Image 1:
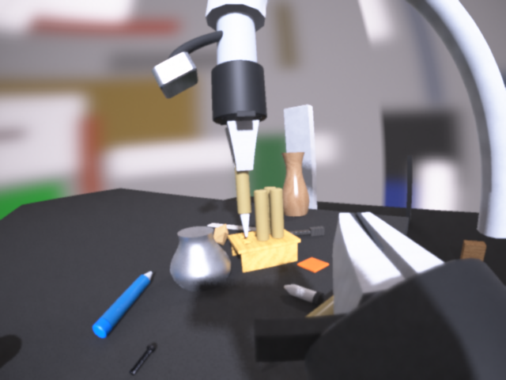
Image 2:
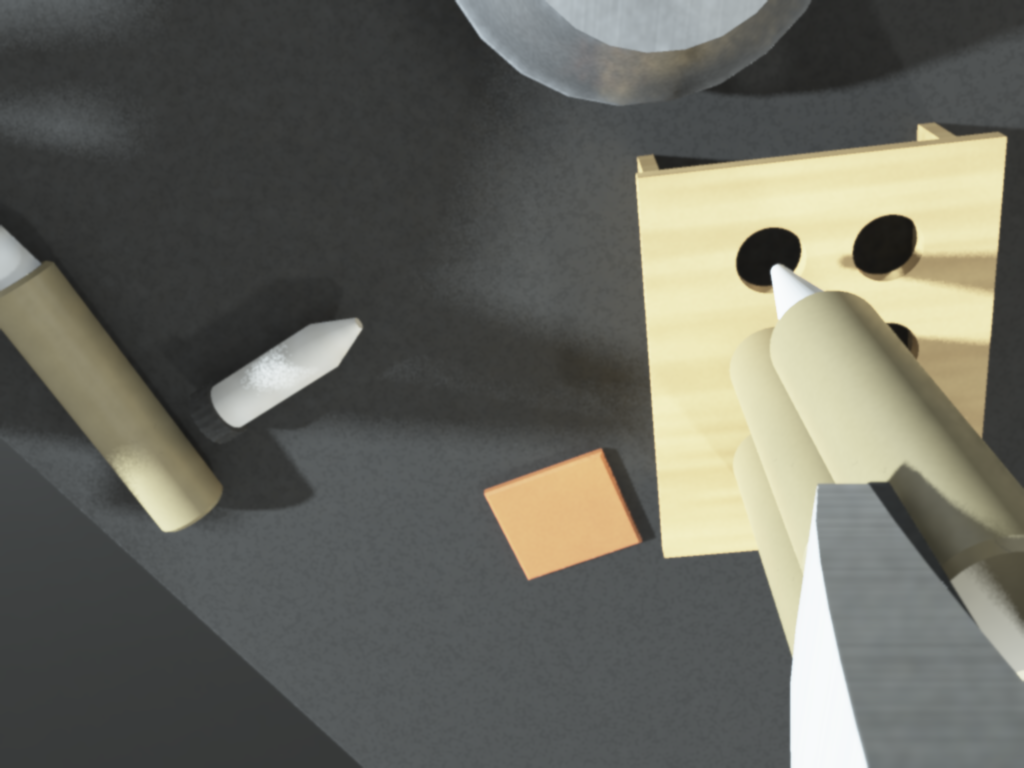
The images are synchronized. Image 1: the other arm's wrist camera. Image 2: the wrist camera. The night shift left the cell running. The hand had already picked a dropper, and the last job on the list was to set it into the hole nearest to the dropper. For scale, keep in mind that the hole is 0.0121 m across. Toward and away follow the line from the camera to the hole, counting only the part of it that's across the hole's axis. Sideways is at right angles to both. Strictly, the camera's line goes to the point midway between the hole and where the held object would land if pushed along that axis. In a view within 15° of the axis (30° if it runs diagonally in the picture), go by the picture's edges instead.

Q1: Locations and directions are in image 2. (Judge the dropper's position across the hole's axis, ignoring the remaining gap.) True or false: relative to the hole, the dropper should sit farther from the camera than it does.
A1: True
